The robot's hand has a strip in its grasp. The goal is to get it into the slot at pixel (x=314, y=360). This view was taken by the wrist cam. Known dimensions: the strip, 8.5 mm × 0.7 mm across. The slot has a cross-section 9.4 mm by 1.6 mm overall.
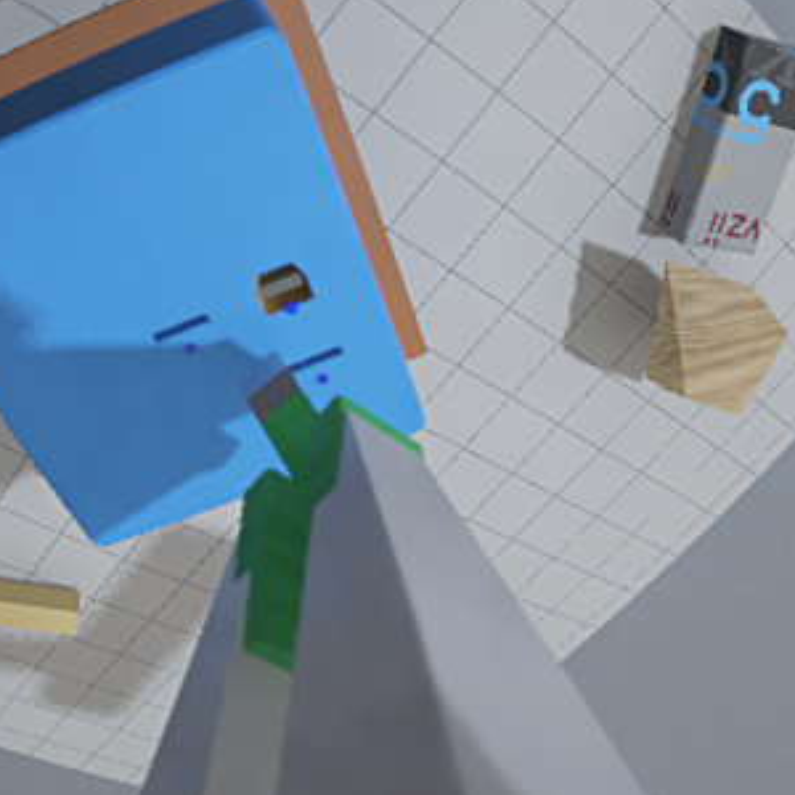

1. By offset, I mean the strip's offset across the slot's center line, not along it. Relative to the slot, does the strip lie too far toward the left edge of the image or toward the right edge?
It lies too far toward the left edge.
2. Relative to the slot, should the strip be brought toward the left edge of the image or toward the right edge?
It should be brought toward the right edge.
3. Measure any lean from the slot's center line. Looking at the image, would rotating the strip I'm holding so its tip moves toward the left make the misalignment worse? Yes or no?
Yes
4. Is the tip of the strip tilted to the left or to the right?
The tip is tilted to the left.
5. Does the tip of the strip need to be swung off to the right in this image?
Yes.
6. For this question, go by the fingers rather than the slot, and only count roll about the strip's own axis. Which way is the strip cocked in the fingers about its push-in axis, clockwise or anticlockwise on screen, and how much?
clockwise, 20.0°
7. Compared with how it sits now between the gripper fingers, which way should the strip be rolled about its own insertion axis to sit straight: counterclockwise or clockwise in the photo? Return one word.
counterclockwise
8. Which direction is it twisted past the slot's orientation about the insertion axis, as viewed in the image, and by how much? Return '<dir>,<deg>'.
counterclockwise,15.1
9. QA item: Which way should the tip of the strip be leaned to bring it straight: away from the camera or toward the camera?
The tip should be leaned 5.2° away from the camera.
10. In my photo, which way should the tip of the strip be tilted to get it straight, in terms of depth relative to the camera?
Away from the camera
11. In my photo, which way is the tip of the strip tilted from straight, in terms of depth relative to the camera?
Toward the camera
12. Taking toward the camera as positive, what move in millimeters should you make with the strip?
-1.9 mm
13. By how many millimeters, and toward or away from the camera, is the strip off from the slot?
1.9 mm toward the camera.
